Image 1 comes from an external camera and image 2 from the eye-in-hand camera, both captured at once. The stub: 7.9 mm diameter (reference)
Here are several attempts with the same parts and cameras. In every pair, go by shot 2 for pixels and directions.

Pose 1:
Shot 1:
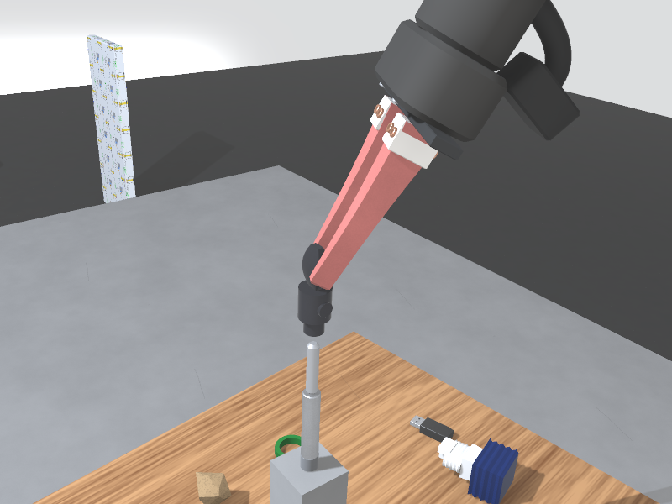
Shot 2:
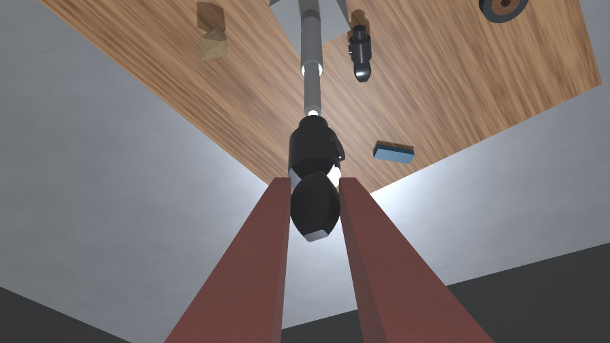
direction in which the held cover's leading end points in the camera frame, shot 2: [0.00, -0.71, 0.70]

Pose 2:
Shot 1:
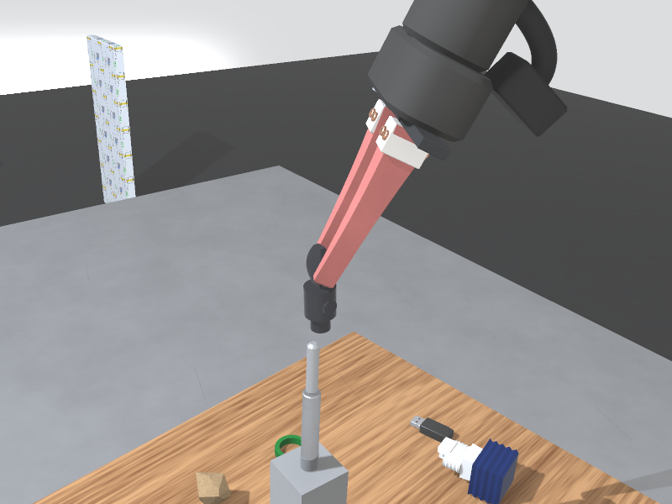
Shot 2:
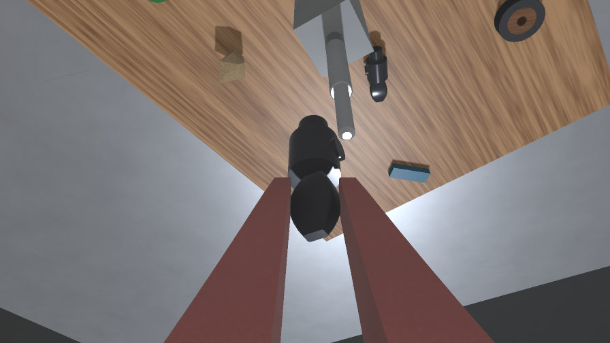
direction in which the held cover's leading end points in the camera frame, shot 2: [0.00, -0.71, 0.70]

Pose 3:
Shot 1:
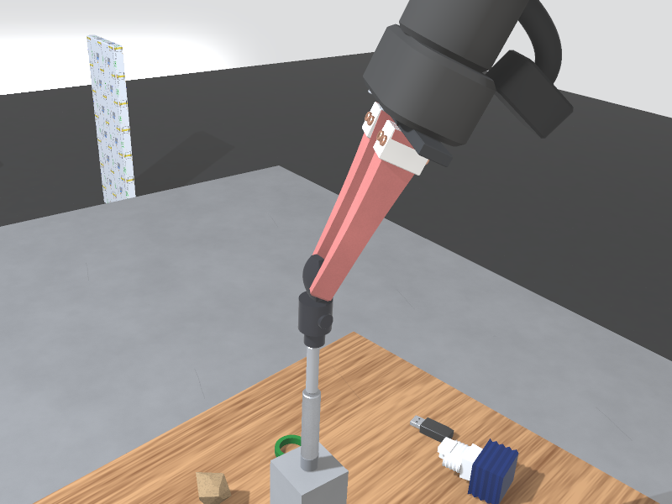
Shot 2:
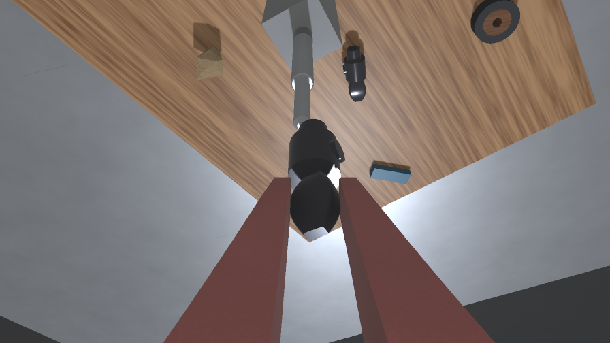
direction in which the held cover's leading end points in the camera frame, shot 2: [0.00, -0.66, 0.75]

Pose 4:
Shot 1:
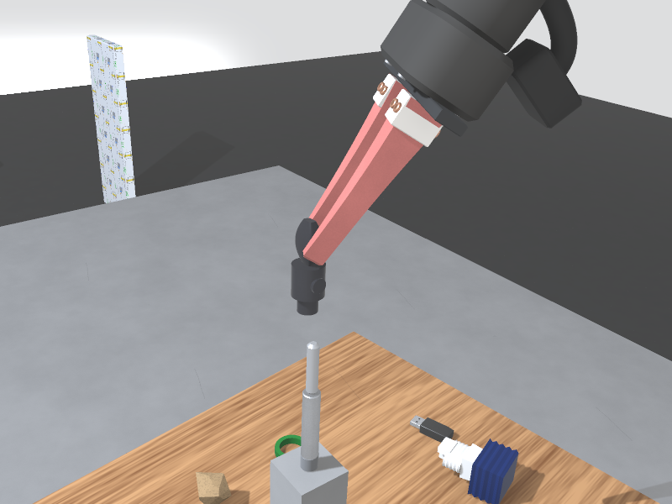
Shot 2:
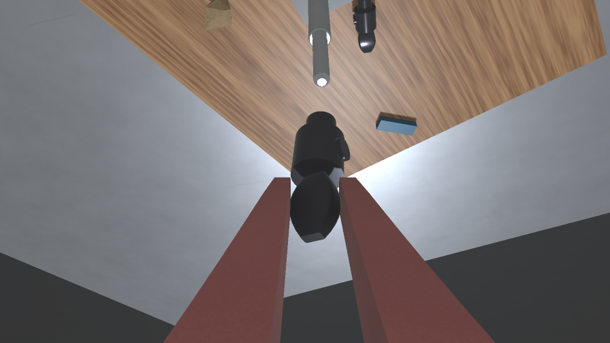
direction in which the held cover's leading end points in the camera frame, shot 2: [0.08, -0.75, 0.66]
